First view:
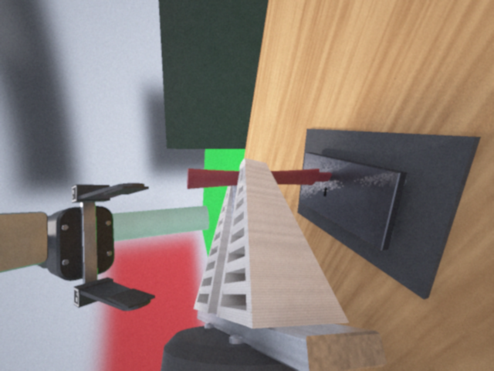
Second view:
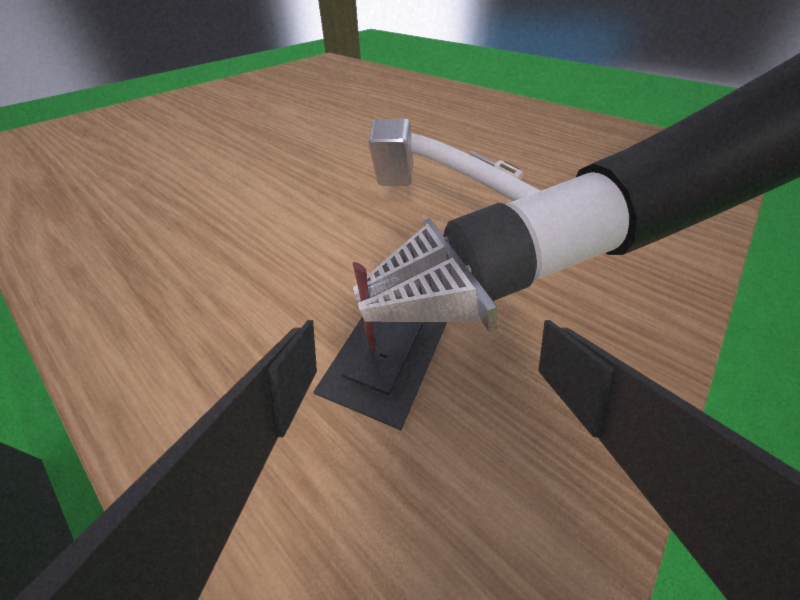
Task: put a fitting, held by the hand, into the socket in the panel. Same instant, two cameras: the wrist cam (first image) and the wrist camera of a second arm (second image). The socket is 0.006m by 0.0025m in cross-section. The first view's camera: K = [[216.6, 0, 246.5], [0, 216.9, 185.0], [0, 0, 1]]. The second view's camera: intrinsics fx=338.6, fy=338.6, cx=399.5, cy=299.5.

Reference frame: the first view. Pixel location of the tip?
[329, 176]

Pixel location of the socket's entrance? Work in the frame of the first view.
[325, 192]

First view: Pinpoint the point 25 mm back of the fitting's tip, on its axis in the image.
[293, 177]

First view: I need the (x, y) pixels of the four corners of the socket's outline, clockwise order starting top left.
[324, 186], [327, 187], [326, 197], [323, 195]

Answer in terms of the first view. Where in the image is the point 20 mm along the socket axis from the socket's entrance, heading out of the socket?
[297, 194]

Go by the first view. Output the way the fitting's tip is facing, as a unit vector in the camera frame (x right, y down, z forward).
[0.94, -0.03, 0.35]

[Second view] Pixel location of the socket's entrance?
[383, 355]

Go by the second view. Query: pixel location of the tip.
[372, 349]

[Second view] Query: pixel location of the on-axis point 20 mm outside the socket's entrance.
[382, 340]

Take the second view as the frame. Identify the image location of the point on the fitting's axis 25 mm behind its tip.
[369, 328]

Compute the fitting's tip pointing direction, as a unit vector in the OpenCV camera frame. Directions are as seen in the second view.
[0.03, 0.69, 0.73]

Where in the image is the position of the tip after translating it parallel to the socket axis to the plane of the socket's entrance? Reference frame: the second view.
[372, 349]

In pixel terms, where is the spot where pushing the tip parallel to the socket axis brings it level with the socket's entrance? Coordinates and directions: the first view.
[329, 176]

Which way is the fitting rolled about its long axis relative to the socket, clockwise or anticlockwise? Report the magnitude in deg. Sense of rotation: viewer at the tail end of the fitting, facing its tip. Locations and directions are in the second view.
Unclear from this view: somewhere between 56° clockwise and 19° clockwise. I'd look again from closer, or from another side.

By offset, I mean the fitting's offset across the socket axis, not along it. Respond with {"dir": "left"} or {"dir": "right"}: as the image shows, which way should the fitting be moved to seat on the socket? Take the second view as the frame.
{"dir": "right"}

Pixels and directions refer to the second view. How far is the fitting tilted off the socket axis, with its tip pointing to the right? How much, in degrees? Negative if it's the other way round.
1

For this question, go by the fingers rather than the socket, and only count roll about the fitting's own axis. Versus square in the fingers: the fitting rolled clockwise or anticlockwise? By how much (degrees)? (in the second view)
Unclear from this view: probably between 15° anticlockwise and 52° anticlockwise. I'd look again from closer, or from another side.

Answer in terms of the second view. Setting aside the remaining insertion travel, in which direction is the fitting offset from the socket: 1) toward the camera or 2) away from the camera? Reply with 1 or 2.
2

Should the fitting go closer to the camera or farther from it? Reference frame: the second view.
Closer
